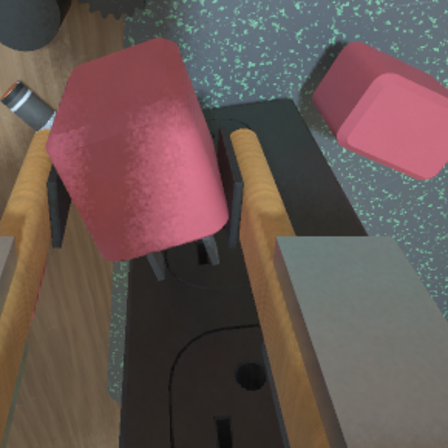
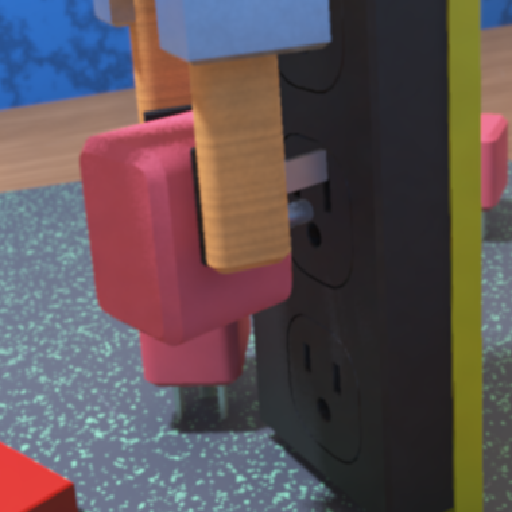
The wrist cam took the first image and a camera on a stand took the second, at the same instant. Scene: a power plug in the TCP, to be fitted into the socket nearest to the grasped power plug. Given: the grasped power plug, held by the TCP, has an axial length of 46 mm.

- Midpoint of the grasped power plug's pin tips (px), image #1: [186, 247]
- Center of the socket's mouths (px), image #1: [224, 235]
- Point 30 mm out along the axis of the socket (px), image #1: [212, 135]
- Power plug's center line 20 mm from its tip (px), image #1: [157, 180]
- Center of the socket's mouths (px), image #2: [312, 210]
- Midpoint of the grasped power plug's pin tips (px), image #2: [305, 182]
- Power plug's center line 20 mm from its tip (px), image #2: [231, 207]
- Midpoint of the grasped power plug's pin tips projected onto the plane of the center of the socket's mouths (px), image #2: [334, 175]
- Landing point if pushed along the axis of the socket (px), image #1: [190, 270]
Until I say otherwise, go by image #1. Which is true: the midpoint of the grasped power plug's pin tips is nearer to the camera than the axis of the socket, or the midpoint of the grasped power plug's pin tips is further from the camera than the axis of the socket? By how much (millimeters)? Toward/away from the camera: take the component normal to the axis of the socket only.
10.3 mm nearer
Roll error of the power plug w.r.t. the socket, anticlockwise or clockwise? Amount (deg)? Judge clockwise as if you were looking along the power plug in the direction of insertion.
1° anticlockwise
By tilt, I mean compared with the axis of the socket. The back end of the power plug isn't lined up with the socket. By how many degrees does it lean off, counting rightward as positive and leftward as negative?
-11°
